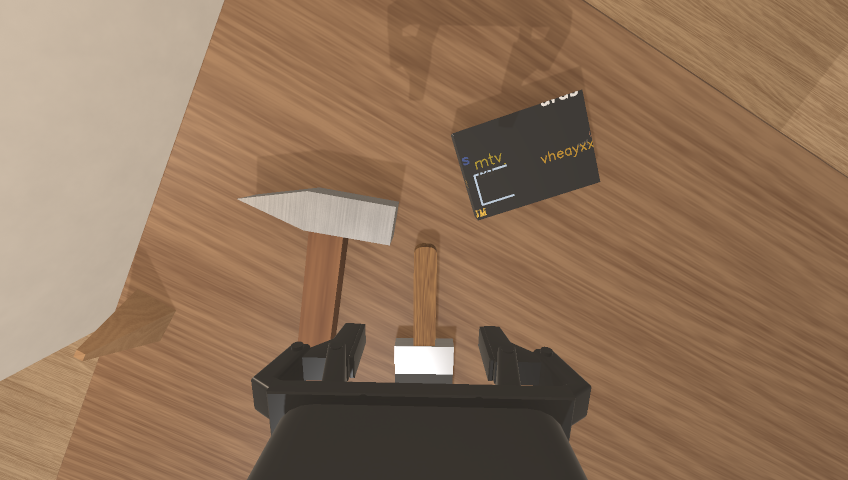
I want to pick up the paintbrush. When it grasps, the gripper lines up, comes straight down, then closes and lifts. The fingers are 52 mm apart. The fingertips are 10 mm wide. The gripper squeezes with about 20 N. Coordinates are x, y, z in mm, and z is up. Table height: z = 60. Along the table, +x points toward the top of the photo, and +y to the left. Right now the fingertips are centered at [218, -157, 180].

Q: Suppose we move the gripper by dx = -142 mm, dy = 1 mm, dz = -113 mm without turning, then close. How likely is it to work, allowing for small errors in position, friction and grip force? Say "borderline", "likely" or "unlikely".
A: borderline
